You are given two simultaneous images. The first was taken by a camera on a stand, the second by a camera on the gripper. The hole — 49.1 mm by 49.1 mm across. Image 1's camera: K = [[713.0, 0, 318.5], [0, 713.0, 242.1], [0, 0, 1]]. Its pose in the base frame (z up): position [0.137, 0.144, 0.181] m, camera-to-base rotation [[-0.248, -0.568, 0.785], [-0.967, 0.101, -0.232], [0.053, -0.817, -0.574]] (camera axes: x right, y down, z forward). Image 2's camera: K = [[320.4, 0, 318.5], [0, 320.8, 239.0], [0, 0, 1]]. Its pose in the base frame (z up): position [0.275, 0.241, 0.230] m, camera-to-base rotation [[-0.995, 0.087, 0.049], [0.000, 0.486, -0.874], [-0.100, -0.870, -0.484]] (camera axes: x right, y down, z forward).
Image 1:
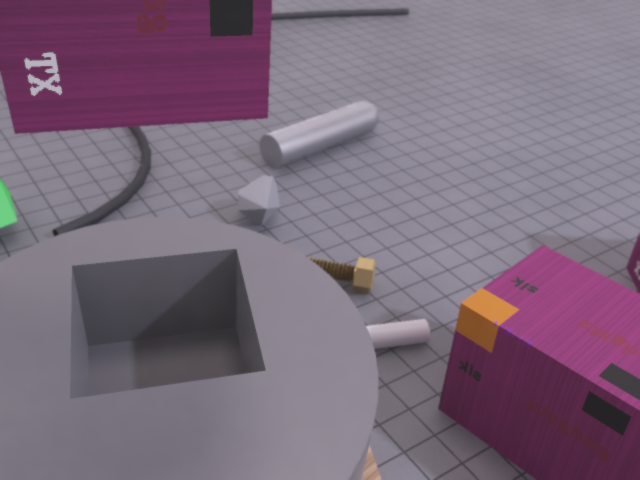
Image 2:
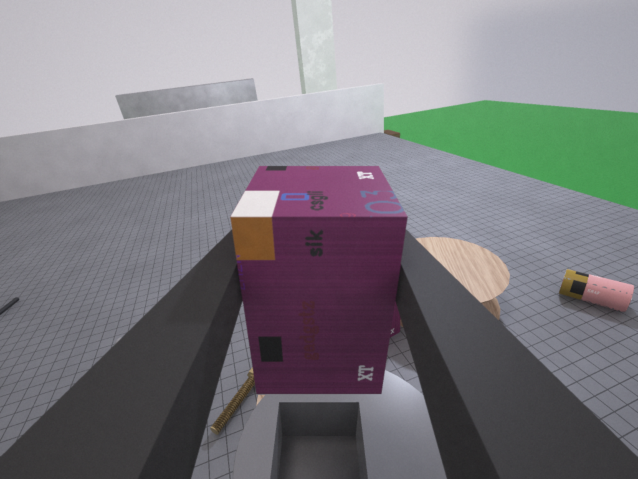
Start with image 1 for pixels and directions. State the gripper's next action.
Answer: It's lined up and straight, so push it straight in.
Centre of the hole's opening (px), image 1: [163, 315]
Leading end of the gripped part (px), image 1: [139, 68]
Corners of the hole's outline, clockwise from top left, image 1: [71, 265], [236, 248], [265, 370], [70, 398]
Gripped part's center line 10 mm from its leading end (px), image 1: [134, 22]
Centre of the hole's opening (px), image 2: [319, 443]
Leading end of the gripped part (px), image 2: [318, 345]
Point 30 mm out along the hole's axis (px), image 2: [319, 410]
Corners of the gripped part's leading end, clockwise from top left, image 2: [272, 309], [365, 309], [381, 394], [256, 394]
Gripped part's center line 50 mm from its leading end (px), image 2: [318, 245]
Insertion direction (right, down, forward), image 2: [0.00, 0.87, 0.49]
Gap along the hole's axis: 0.0756 m
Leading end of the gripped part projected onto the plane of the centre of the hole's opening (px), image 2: [319, 444]
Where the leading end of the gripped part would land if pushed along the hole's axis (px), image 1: [162, 315]
